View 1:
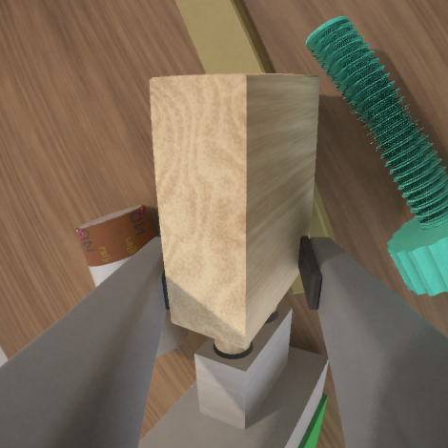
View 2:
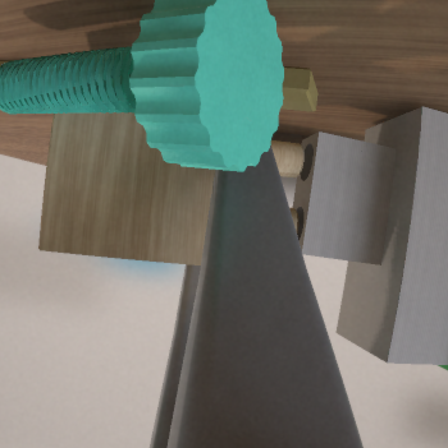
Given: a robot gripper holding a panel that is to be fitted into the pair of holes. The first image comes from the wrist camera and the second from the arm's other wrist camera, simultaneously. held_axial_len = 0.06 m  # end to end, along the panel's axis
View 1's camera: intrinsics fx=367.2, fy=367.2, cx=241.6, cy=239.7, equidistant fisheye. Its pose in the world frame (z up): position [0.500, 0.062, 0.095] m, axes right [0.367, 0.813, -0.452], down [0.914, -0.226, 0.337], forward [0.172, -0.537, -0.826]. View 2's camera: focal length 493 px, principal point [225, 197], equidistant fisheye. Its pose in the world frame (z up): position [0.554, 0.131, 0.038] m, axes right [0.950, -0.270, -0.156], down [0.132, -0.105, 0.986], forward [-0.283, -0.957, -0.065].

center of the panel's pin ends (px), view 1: [247, 324]
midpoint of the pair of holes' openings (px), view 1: [247, 329]
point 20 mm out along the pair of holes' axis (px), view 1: [249, 258]
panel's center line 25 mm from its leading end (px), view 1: [248, 236]
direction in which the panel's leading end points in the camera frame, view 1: [0.00, 0.90, 0.45]
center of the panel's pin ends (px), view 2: [296, 193]
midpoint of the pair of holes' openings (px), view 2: [302, 193]
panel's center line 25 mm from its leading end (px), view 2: [196, 182]
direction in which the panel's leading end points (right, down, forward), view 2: [0.98, 0.10, 0.17]
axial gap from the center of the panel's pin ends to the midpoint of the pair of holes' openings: 1.5 mm
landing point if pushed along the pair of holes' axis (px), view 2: [302, 194]
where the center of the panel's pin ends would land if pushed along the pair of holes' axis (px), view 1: [247, 329]
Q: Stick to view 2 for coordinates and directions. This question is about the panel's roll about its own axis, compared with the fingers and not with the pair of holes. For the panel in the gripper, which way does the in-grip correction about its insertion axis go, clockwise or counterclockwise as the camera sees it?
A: counterclockwise
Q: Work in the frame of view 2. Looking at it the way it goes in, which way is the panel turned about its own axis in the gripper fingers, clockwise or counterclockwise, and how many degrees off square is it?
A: 26.9° clockwise
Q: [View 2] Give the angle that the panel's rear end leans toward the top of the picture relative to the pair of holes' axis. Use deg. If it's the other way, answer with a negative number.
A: -3.7
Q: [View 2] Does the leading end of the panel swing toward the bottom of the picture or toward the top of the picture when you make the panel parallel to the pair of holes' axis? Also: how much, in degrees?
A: 3.7° down
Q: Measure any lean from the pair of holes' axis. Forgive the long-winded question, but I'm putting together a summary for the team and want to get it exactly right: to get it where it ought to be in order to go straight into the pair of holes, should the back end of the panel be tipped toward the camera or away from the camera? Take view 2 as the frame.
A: Away
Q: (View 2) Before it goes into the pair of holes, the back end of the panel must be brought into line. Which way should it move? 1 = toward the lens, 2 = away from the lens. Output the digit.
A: 2
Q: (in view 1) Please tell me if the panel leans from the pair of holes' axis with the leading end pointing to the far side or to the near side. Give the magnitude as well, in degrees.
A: 4.1° to the far side
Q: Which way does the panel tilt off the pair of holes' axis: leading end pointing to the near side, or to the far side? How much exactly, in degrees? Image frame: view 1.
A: 4.1° to the far side
